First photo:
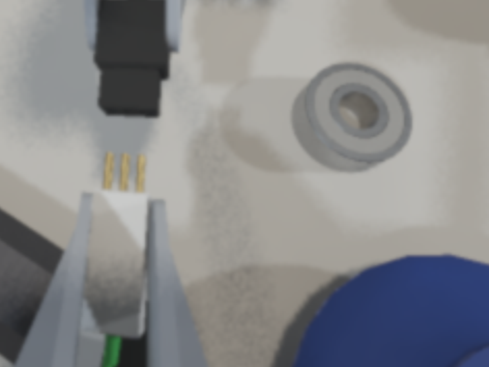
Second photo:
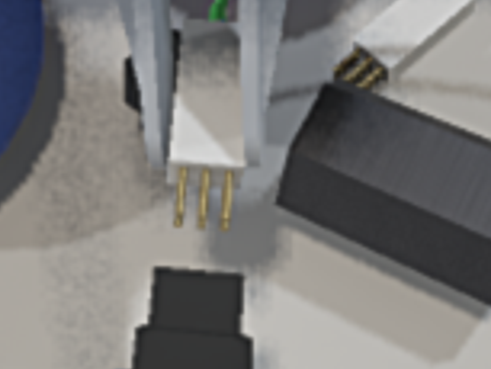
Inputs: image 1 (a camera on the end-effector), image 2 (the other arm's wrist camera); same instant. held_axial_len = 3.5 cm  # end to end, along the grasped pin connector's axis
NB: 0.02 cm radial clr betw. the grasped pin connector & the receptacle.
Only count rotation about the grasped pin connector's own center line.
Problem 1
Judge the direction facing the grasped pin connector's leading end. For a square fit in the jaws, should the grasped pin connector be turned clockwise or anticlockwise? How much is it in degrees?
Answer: Anticlockwise, 11°

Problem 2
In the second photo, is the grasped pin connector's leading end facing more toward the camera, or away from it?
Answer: Toward
